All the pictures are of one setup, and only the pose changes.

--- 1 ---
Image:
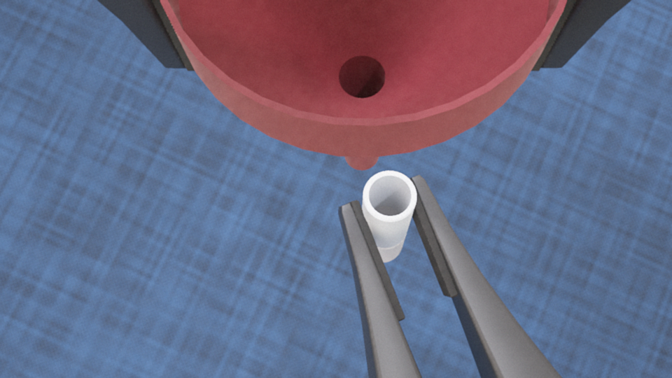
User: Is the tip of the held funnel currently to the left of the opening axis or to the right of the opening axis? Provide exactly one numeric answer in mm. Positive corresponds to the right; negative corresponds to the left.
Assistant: -7.7

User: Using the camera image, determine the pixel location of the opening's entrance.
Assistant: (389, 195)

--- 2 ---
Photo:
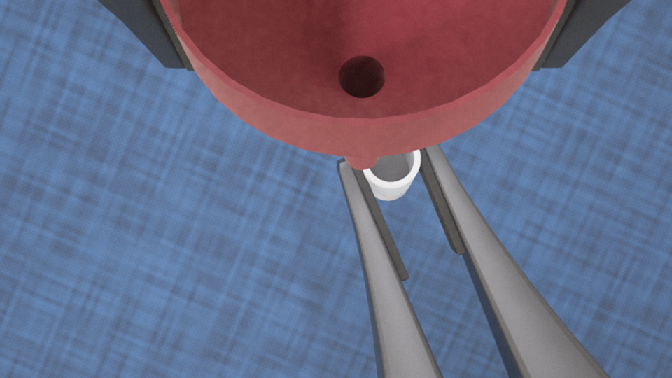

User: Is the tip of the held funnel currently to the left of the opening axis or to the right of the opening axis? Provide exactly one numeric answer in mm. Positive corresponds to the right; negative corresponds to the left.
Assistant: -6.5

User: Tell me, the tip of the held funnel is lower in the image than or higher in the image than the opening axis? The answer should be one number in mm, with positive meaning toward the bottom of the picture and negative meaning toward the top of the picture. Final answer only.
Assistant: 0.0

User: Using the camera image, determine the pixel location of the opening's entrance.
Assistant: (390, 158)

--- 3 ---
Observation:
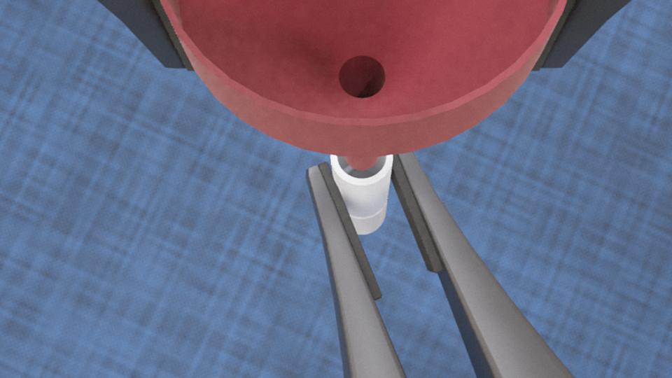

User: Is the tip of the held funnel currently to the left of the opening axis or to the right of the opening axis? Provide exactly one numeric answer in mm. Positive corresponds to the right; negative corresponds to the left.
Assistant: 0.0

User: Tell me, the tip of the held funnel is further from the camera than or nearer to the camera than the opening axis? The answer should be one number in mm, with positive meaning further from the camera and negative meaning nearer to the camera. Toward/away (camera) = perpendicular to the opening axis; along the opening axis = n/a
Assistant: 0.0

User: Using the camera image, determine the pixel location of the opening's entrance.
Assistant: (361, 154)

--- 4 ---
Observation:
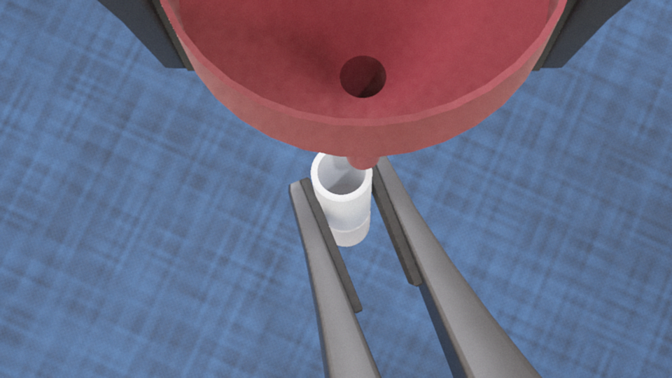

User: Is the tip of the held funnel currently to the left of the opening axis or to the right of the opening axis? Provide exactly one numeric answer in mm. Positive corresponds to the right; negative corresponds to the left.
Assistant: 4.9

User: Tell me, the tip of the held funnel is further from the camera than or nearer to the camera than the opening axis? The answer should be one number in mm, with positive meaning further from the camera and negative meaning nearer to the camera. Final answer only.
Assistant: 2.4

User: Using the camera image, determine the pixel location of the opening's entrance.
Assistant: (341, 171)

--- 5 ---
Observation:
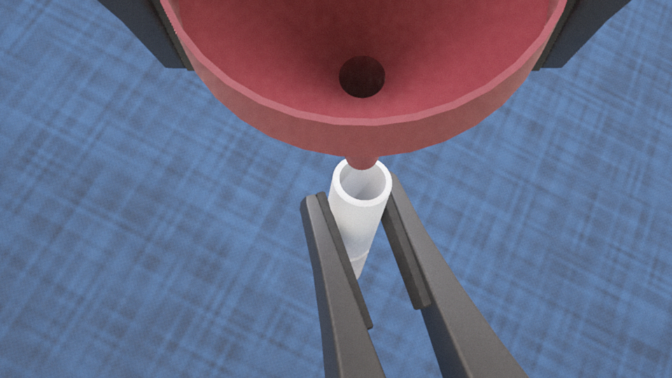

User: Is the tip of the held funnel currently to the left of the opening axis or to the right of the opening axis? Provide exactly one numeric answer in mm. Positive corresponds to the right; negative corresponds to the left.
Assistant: -1.8

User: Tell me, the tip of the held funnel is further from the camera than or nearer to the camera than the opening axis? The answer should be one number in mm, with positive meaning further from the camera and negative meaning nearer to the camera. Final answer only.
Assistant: 0.3

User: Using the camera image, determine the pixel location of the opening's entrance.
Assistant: (362, 179)

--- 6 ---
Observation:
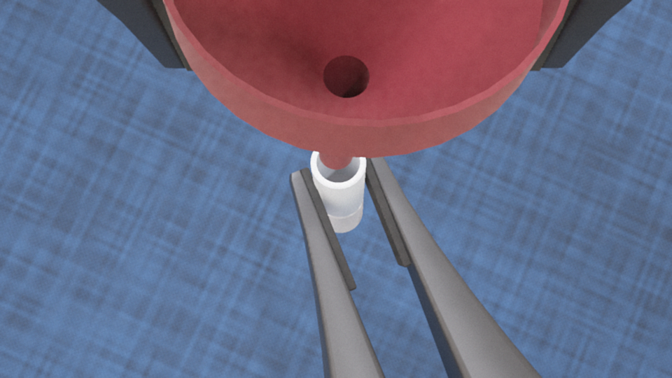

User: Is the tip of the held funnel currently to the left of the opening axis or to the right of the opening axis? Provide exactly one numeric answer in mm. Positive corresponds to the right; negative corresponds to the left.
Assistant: -0.4

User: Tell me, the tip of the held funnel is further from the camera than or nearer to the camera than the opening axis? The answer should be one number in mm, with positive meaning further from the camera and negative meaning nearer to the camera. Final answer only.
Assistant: -5.1

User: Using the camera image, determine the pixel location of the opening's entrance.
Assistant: (338, 162)

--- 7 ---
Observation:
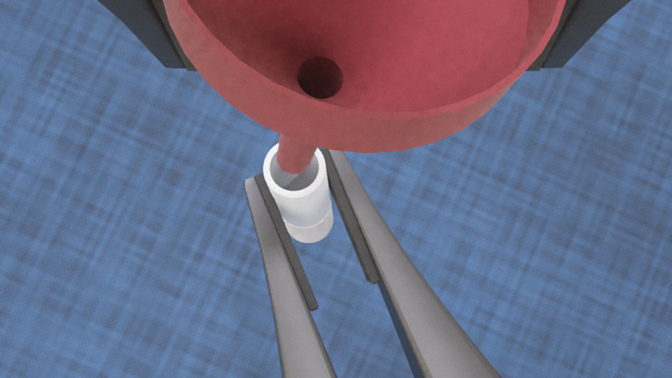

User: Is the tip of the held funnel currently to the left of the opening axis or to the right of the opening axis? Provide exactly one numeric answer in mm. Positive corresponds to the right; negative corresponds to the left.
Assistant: 0.4

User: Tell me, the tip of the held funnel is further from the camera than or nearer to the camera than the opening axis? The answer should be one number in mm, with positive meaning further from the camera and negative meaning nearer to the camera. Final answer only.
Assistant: 1.4

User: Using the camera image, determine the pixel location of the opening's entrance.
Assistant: (294, 167)

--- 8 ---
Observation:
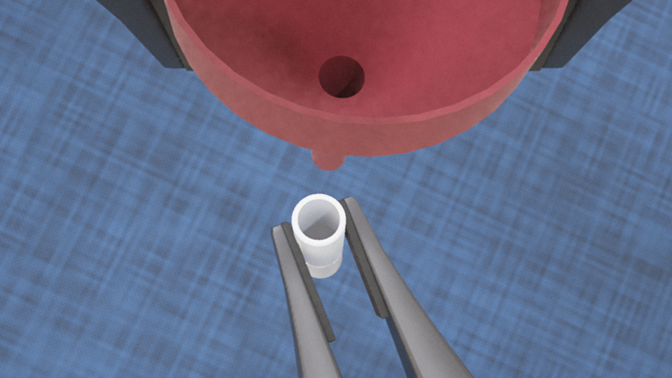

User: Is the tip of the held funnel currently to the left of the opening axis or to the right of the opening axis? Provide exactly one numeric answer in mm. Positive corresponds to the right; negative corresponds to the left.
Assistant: 2.6

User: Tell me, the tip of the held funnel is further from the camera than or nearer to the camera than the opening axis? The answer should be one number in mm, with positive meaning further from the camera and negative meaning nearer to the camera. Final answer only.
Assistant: 6.8

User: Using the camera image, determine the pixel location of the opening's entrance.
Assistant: (318, 219)
